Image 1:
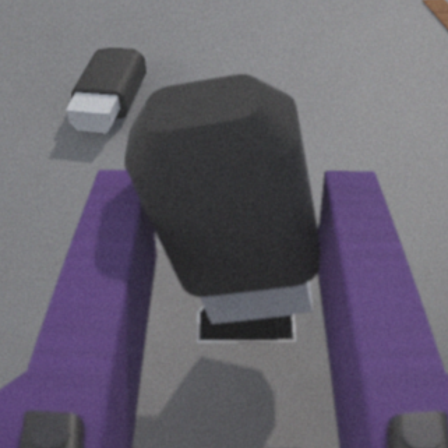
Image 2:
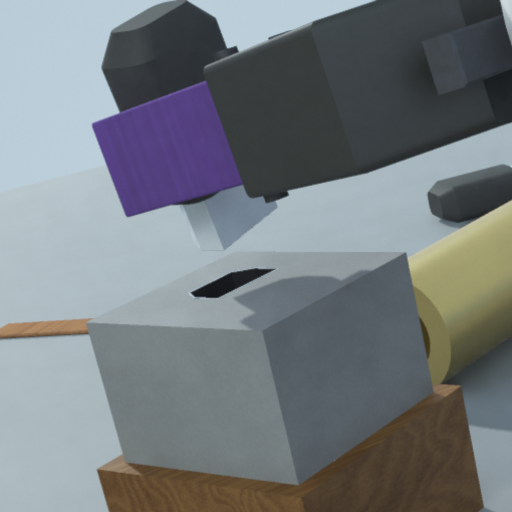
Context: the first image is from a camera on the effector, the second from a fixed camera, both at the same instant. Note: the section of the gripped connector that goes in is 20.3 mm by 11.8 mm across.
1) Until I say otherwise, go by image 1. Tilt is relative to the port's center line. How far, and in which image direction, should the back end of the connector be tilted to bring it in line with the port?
11° to the right
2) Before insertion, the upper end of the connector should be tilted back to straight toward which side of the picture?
Right
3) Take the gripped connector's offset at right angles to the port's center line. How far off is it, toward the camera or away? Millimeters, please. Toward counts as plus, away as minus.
+2 mm
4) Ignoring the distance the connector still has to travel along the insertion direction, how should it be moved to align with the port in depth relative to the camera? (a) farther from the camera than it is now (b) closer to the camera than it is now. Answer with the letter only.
a
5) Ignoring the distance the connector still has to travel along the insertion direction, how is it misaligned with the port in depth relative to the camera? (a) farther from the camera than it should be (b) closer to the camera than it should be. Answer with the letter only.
b
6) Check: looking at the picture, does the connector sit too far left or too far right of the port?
Too far right
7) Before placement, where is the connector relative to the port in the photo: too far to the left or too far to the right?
It's too far to the right.
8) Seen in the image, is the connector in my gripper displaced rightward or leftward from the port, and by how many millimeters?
Rightward, 3 mm
